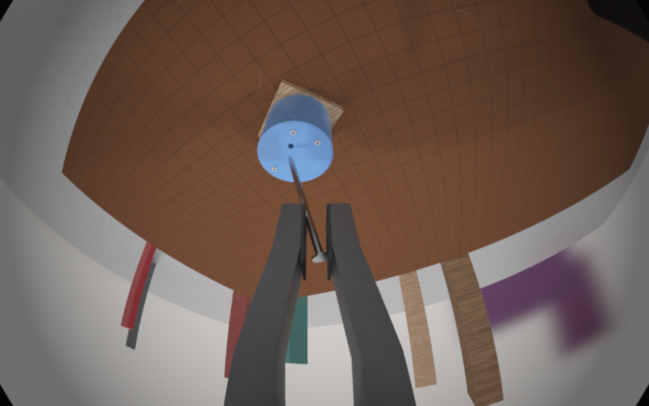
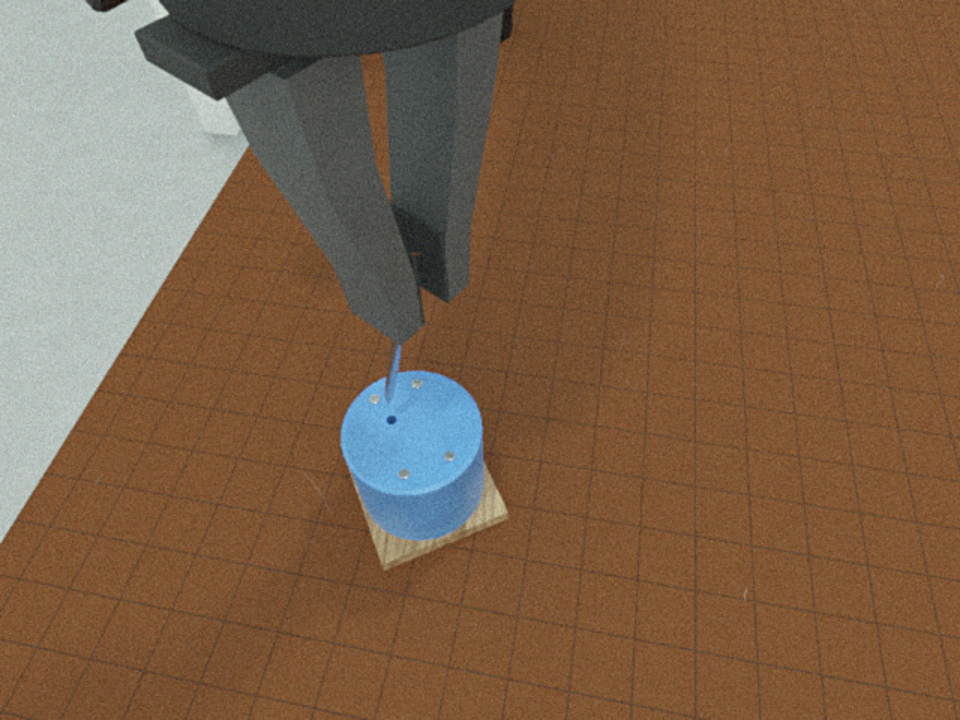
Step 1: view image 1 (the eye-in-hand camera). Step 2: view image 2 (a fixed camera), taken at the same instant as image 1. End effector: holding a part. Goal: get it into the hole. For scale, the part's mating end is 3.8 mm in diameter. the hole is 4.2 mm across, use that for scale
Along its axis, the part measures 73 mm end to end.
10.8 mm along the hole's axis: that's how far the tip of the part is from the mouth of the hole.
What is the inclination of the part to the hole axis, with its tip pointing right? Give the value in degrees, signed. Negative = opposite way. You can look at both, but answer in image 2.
-14
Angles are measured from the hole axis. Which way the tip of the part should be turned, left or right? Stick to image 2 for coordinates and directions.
It should be turned to the right.
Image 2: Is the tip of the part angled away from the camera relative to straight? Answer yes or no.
no
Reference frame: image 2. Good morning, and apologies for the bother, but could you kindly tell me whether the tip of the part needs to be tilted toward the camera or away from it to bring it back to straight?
Away
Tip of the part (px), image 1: (289, 155)
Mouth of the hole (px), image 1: (290, 146)
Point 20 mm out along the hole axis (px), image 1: (288, 164)
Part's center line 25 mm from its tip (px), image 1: (297, 182)
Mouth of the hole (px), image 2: (391, 419)
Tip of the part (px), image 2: (387, 404)
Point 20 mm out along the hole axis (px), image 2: (384, 391)
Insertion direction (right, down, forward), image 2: [0.02, 0.58, 0.81]
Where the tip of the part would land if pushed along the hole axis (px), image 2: (391, 419)
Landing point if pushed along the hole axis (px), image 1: (290, 146)
